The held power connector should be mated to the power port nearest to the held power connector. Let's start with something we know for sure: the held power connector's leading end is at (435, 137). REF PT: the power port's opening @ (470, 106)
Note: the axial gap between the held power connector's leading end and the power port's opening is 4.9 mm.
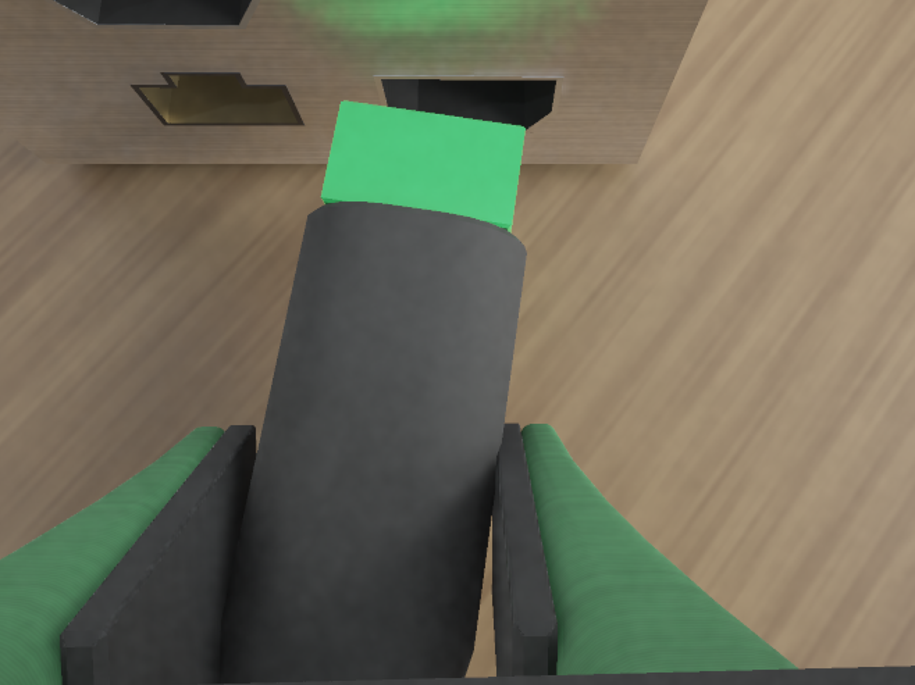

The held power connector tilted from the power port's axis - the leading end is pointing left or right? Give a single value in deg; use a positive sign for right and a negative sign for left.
8
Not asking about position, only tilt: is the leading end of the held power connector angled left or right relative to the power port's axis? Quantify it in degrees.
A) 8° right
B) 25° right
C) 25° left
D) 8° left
A
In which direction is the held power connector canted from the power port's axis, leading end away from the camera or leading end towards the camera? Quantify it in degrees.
Towards, 1°
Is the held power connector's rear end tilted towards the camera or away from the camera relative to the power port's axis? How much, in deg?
Away, 1°
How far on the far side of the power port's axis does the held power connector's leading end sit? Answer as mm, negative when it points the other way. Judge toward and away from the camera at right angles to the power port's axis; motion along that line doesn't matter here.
-4.1
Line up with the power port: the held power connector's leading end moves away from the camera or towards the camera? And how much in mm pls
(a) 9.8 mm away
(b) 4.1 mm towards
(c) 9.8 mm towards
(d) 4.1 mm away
d
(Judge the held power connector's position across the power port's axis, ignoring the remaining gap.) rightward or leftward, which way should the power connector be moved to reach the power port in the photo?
rightward
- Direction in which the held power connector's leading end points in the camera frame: [0.13, -0.95, 0.29]
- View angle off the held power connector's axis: 68°
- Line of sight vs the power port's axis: 64°
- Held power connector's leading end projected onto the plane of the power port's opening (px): (436, 84)
